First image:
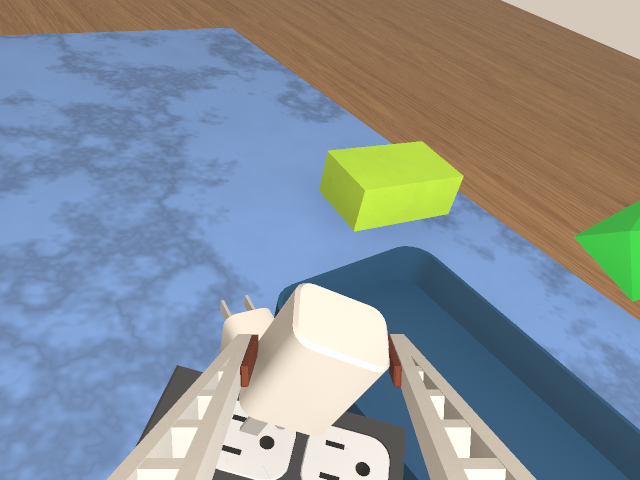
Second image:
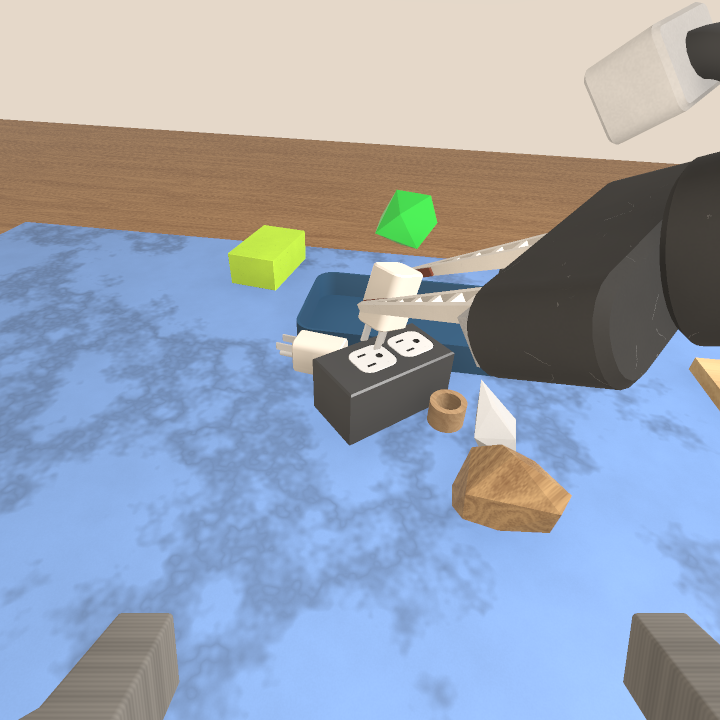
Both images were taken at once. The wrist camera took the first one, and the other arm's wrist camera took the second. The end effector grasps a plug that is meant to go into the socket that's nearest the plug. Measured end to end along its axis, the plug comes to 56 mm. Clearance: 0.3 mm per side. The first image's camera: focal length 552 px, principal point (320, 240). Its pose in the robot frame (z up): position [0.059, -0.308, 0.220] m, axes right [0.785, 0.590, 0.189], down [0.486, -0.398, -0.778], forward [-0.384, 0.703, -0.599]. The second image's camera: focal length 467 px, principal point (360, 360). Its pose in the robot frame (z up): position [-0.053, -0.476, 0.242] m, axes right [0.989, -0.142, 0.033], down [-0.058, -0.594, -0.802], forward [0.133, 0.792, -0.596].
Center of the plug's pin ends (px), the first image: (264, 419)
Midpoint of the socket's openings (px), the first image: (250, 438)
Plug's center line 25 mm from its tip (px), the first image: (296, 380)
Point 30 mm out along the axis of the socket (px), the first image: (261, 385)
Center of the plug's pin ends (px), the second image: (374, 343)
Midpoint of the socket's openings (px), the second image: (372, 357)
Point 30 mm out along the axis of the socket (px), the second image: (374, 322)
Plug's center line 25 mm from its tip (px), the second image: (385, 311)
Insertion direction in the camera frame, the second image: [-0.03, 0.80, 0.60]
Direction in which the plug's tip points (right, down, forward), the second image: [-0.27, 0.86, 0.43]
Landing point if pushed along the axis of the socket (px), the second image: (374, 355)
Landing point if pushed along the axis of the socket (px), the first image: (260, 435)

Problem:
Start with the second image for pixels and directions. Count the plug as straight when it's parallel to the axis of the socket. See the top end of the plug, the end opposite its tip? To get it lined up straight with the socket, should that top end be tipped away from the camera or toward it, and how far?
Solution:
Toward the camera, 11 degrees.

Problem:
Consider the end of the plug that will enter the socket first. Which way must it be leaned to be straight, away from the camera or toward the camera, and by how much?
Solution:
Away from the camera, 11°

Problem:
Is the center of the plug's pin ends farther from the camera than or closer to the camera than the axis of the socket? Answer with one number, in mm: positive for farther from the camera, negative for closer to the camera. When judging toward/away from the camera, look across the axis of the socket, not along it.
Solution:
+3

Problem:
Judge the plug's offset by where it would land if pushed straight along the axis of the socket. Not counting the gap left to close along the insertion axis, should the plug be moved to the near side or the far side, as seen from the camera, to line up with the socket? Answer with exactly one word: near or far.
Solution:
near

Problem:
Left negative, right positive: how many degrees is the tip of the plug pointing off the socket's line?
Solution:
-13°

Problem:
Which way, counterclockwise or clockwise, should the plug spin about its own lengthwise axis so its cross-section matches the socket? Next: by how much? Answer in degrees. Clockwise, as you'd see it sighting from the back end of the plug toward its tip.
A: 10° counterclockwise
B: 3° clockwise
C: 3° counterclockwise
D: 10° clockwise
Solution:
D

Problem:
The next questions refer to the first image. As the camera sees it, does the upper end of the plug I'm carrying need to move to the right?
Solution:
No

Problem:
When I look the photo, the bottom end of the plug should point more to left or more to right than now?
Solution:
right
